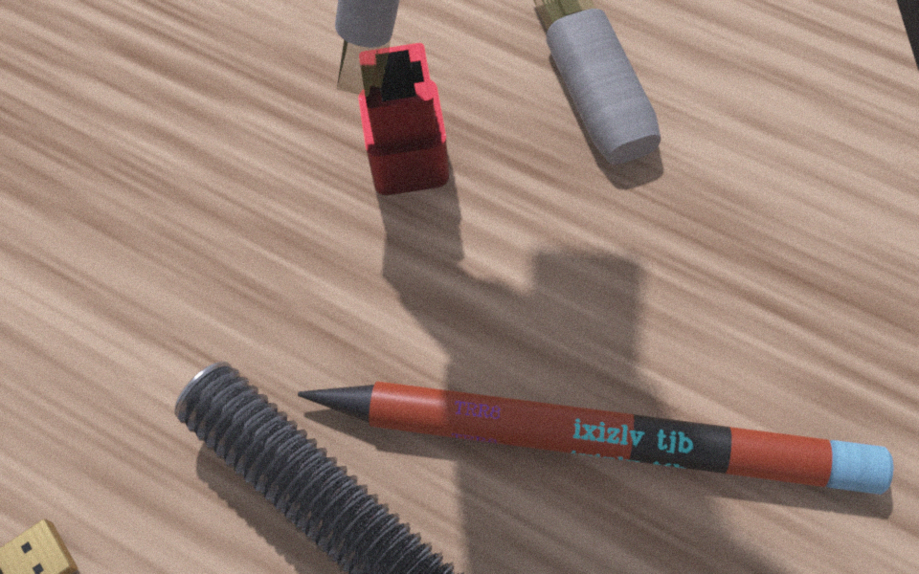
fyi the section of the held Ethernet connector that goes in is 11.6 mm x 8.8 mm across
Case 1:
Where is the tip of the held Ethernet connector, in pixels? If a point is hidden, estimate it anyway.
(356, 74)
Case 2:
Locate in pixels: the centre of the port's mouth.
(395, 75)
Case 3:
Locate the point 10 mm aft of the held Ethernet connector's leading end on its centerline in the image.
(362, 39)
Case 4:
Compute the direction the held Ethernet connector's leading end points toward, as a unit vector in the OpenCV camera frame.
[-0.20, 0.54, 0.82]
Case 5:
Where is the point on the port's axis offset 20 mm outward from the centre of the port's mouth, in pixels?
(386, 14)
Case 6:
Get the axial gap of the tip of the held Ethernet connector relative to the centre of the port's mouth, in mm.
2.8
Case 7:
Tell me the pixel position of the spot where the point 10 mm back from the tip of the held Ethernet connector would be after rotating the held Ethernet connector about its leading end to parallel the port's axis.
(350, 45)
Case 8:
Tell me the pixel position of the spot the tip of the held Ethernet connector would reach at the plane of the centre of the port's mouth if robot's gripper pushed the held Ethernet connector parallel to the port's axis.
(358, 82)
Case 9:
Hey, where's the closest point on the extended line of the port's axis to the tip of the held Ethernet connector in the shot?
(394, 67)
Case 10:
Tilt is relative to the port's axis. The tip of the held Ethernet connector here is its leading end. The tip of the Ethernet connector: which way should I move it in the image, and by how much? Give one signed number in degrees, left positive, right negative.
-14.9°
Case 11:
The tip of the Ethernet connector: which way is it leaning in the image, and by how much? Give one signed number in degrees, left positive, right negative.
14.9°
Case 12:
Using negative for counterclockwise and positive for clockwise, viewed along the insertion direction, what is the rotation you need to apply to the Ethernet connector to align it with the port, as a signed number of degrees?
-16.8°
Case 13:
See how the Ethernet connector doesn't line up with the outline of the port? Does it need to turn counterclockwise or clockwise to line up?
counterclockwise
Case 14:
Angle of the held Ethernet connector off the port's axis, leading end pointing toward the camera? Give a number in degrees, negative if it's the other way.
+7.5
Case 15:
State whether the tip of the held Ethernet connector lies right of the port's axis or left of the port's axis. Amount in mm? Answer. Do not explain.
8.0 mm left
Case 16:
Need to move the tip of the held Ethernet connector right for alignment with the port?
Yes
